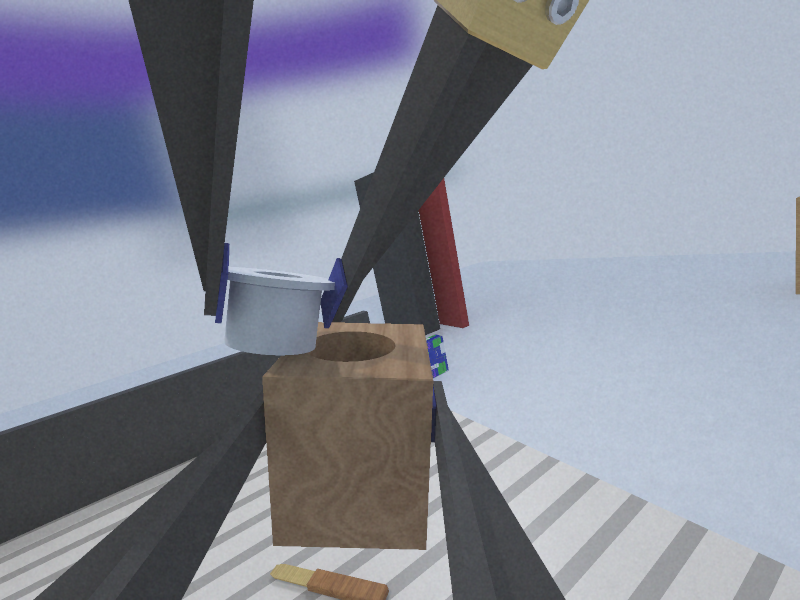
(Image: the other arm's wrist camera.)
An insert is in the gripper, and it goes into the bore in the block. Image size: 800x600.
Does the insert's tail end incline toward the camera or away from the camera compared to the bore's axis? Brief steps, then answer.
Leading end at (271, 343)
20 mm back along its center line: (278, 275)
If it were straight, that would be at (267, 275)
The difference has a component of 1.2 px away from the camera
At about 0.63 px/mm, that's 1.2 / 0.63 = 1.9 mm
Its tail end leans asin(1.9 / 20) = 5° that way, so its leading end points toward the camera
So: away
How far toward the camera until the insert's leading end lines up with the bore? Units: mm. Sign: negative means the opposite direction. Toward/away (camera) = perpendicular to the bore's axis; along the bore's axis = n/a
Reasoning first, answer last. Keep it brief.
Leading end at (271, 343), bore at (350, 344)
Gap along the axis ≈ 2.2 mm
Pushed straight in, it lands at (271, 350)
Its miss has a component of 1.4 px toward the camera
Scale that way ≈ 1.11 px/mm
Offset = 1.4 / 1.11 = 1.3 mm
So: -1.3
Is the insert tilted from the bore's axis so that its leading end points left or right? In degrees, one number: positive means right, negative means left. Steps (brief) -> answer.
Leading end at (271, 343)
20 mm back along its center line: (278, 275)
If it were straight, that would be at (267, 275)
The difference has a component of 10.4 px right
At about 3.7 px/mm, that's 10.4 / 3.7 = 2.8 mm
Its tail end leans asin(2.8 / 20) = 8° that way, so its leading end points left
So: -8
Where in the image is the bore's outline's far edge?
(346, 331)
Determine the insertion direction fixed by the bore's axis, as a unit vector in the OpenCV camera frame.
[-0.02, 0.98, 0.22]
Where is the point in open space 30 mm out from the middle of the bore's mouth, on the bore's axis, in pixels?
(349, 247)
